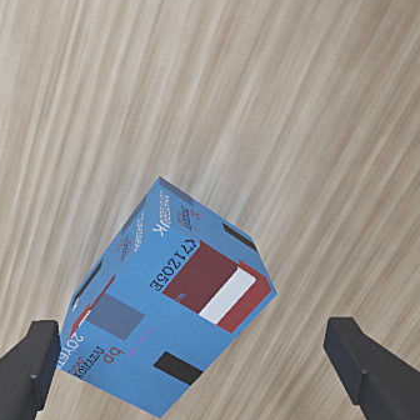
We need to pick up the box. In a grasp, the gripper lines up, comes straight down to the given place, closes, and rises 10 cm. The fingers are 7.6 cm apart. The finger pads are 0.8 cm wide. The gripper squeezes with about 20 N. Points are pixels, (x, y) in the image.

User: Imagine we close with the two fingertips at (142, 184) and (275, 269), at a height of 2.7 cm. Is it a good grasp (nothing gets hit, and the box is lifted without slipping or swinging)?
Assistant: Yes.
